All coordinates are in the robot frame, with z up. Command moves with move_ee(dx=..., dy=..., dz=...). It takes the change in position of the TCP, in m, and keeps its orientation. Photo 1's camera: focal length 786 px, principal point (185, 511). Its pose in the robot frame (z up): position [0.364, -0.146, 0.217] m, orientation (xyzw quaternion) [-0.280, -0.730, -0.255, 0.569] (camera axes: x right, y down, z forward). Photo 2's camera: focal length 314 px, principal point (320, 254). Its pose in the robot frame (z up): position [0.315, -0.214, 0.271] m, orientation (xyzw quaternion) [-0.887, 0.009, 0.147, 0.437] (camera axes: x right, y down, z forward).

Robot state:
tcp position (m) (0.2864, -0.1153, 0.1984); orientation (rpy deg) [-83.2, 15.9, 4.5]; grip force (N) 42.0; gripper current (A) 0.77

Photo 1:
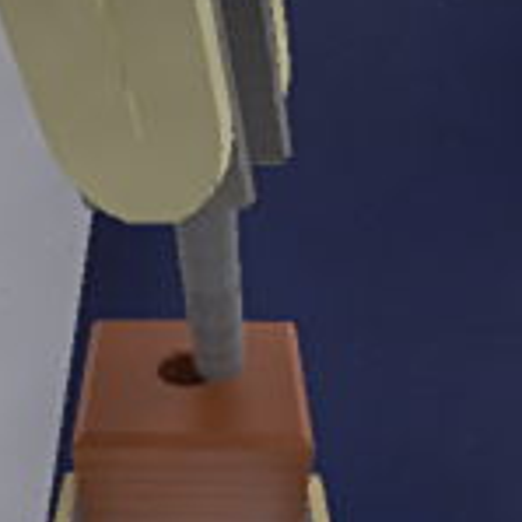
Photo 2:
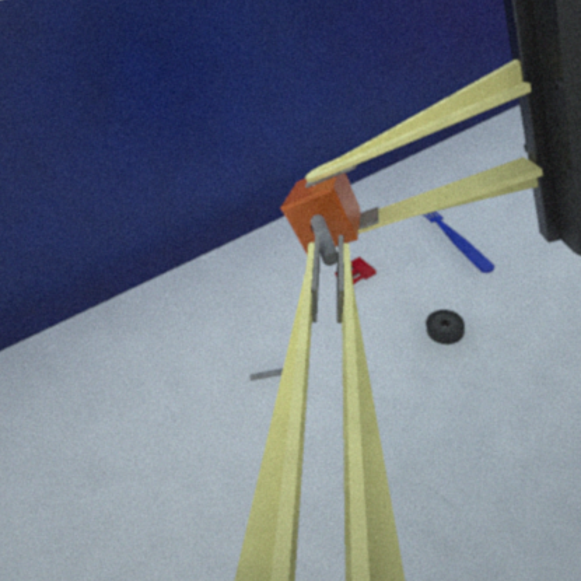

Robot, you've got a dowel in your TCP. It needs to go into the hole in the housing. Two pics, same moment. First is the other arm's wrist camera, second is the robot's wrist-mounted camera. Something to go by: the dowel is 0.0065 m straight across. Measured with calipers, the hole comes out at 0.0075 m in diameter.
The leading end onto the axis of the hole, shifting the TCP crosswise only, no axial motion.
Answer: move_ee(dx=-0.0012, dy=-0.0006, dz=-0.0048)

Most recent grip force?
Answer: 42.0 N
